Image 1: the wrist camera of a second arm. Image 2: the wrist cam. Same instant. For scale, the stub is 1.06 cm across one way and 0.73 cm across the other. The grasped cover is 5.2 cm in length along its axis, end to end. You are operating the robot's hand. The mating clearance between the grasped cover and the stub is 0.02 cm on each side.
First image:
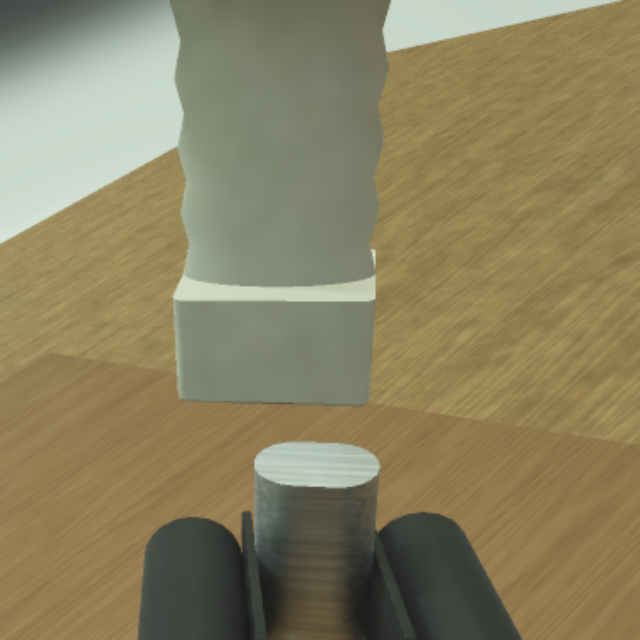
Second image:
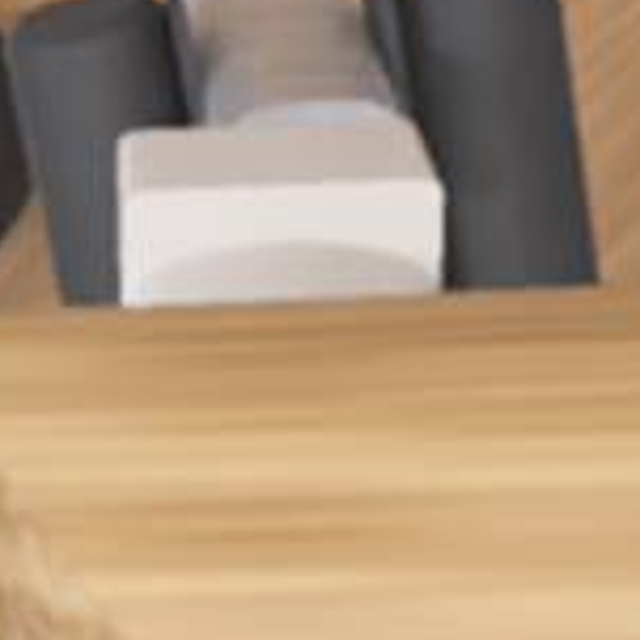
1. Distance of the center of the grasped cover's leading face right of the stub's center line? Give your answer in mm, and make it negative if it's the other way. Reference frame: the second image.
-3
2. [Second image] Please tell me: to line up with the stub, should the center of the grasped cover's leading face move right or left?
Right
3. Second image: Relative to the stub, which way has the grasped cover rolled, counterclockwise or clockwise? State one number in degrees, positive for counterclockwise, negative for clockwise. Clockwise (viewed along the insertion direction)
0
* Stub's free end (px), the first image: (316, 463)
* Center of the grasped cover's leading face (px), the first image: (277, 373)
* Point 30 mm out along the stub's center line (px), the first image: (329, 86)
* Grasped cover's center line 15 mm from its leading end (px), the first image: (278, 185)
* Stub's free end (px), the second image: (315, 166)
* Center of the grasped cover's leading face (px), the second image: (266, 229)
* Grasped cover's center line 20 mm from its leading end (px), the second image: (307, 406)
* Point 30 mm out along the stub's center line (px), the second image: (392, 419)
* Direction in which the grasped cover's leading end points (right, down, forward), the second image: [0.05, -0.44, 0.90]
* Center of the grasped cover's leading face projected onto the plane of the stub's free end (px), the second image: (252, 169)
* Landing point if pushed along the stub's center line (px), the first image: (276, 462)
